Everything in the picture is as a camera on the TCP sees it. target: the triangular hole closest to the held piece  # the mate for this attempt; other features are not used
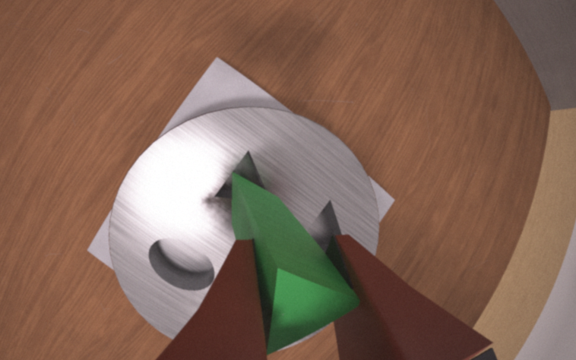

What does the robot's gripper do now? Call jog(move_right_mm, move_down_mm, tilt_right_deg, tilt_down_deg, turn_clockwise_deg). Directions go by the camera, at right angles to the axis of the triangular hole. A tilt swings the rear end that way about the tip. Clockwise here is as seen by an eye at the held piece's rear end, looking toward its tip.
jog(-0.8, -6.4, -4, -4, 36)
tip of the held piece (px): x=247, y=198
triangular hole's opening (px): x=244, y=183
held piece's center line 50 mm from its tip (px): x=266, y=235
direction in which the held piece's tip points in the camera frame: [-0.07, -0.18, 0.98]
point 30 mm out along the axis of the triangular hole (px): x=249, y=194
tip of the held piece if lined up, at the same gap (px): x=246, y=187
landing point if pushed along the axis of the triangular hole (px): x=245, y=193
